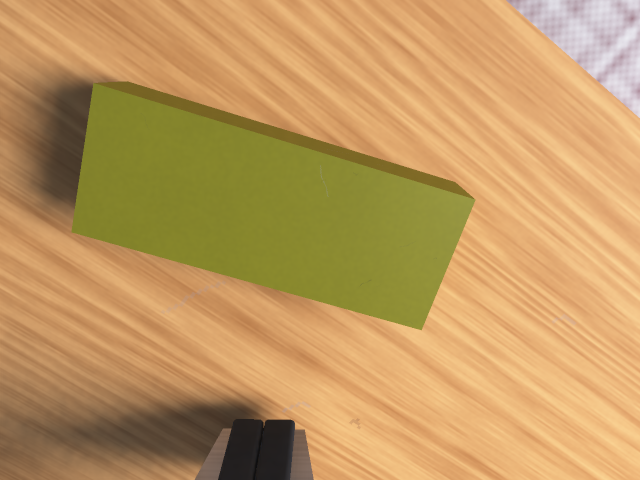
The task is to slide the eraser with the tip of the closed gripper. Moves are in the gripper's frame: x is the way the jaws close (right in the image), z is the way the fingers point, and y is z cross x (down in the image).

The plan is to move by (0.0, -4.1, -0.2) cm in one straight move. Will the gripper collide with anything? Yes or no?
Yes
